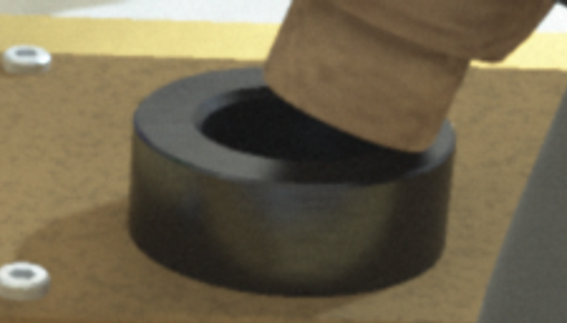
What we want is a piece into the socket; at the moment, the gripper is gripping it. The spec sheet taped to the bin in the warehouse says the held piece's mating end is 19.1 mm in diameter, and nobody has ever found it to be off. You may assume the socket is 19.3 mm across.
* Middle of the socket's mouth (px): [294, 122]
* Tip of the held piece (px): [345, 111]
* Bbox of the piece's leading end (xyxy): [263, 72, 426, 151]
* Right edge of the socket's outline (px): [387, 129]
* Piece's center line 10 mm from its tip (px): [386, 20]
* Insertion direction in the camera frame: [-0.03, 0.86, 0.51]
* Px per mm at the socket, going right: 9.7
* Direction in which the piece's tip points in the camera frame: [-0.37, 0.85, 0.38]
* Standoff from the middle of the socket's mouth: 3.6 mm
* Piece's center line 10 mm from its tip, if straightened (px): [353, 16]
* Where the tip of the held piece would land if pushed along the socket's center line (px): [342, 144]
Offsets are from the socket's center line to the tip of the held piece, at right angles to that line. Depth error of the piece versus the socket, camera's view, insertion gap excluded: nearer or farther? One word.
nearer
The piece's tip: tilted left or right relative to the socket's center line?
Left
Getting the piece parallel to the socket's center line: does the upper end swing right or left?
Left
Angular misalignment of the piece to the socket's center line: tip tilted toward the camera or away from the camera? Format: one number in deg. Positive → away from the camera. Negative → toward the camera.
-9.0
